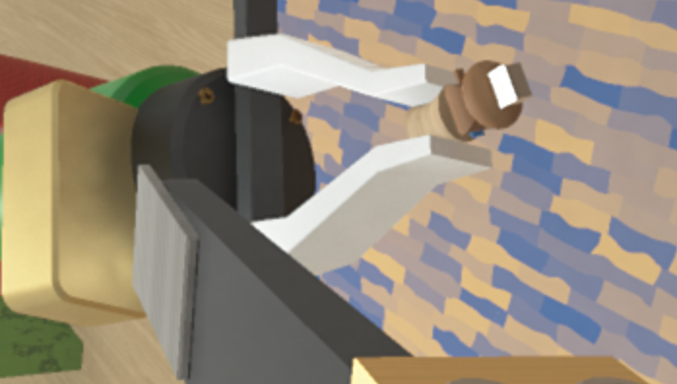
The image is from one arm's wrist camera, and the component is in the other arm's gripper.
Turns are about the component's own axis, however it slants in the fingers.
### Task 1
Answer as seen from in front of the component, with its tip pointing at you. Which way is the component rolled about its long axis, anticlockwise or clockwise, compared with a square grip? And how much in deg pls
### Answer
15° anticlockwise
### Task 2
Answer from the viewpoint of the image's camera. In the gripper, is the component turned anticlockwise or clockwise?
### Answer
Anticlockwise
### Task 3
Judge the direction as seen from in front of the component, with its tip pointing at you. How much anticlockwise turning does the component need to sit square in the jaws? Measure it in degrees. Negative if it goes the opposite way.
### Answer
-15
